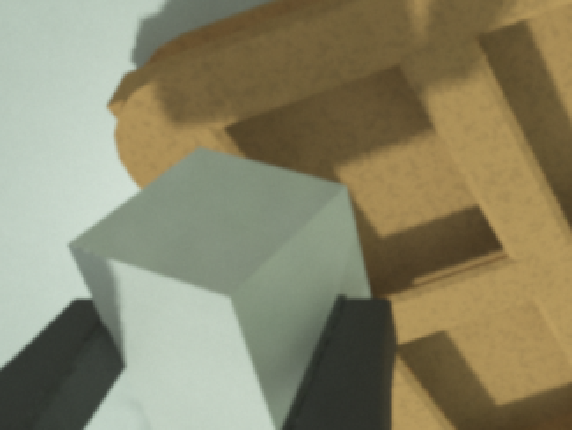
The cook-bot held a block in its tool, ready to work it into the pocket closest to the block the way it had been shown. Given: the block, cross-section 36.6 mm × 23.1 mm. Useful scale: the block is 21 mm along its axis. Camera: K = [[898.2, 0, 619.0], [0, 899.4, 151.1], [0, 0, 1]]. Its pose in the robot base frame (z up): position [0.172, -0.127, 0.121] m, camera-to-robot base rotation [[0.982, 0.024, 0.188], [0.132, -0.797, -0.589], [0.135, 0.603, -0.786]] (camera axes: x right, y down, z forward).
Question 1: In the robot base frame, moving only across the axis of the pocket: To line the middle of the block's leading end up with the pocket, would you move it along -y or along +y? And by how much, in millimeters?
+y, 0.3 mm

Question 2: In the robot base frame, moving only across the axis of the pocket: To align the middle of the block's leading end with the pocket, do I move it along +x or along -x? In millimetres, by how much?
+x, 9.2 mm

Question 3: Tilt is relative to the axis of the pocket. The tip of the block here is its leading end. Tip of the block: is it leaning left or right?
Right.

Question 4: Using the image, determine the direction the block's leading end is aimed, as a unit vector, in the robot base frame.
[0.49, 0.03, -0.87]

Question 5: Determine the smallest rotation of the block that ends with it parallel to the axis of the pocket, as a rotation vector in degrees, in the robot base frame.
[-2, 29, 0]

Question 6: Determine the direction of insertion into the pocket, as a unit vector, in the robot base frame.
[0.00, 0.00, -1.00]

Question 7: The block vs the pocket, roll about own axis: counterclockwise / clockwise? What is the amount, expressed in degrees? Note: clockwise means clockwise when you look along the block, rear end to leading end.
clockwise, 18°

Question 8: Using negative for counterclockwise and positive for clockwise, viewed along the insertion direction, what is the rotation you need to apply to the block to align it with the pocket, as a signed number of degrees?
-18°

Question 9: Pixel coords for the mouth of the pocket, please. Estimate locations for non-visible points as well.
[376, 200]

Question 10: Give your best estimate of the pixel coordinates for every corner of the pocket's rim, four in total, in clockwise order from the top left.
[220, 130], [398, 67], [509, 259], [359, 310]

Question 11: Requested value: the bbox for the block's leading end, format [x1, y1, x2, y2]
[199, 146, 389, 383]

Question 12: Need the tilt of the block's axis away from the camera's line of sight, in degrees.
58°

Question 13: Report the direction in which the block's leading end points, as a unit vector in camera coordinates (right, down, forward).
[0.37, -0.54, 0.76]

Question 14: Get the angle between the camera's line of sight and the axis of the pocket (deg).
40°

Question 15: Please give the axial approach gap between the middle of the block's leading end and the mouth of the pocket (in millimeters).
15.1 mm

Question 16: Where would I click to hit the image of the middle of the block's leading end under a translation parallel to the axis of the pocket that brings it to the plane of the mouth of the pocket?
[314, 201]

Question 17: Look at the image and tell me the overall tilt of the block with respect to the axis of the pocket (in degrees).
29°
